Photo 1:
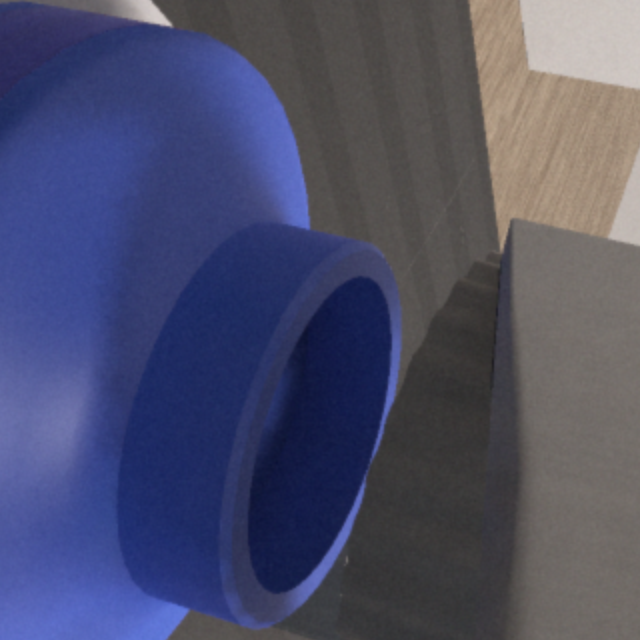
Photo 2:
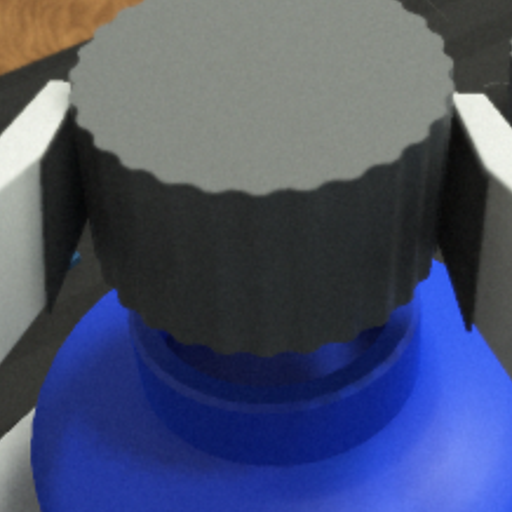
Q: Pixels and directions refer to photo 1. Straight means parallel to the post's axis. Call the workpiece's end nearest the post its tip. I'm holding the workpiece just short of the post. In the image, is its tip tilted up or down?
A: Up

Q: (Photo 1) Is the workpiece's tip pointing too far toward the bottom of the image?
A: No

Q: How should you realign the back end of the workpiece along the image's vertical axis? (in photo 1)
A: Tilt it up
